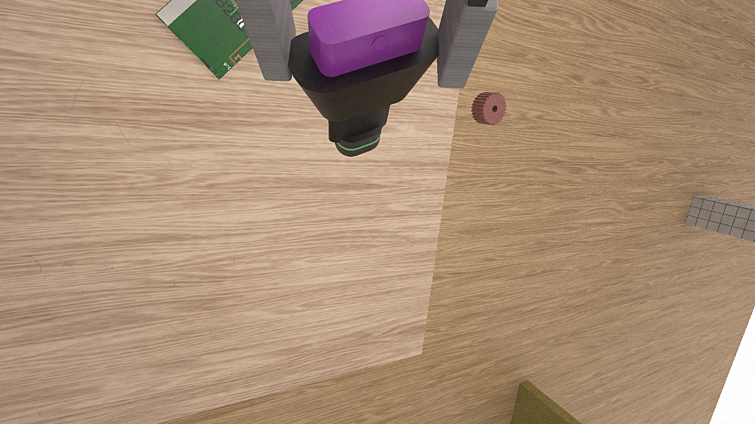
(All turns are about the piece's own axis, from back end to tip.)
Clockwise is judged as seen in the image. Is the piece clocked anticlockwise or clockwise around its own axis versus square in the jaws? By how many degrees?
anticlockwise, 27°

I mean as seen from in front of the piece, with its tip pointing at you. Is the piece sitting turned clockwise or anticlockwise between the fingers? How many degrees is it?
clockwise, 27°
